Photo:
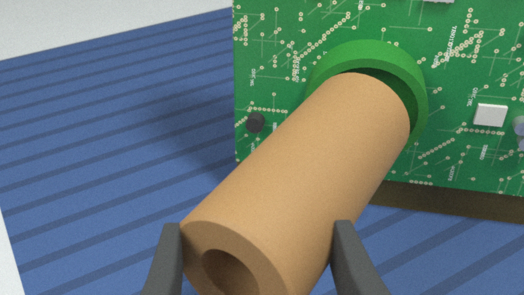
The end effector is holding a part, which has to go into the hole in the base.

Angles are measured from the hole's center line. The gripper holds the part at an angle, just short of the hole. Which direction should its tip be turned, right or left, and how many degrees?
Left, 20.6 degrees

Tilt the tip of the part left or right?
Left

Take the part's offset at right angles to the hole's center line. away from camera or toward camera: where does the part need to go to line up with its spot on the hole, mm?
away from camera, 9.2 mm

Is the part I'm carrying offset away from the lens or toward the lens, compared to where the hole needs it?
It's offset toward the lens.

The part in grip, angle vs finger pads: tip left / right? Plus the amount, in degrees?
right, 34.6°
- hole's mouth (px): (363, 113)
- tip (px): (358, 119)
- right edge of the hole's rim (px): (418, 114)
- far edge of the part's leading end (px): (356, 160)
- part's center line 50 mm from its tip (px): (287, 205)
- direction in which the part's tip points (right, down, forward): [0.56, -0.48, 0.68]
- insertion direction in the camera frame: [0.23, -0.55, 0.80]
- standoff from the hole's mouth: 18.6 mm
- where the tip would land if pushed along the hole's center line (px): (359, 92)
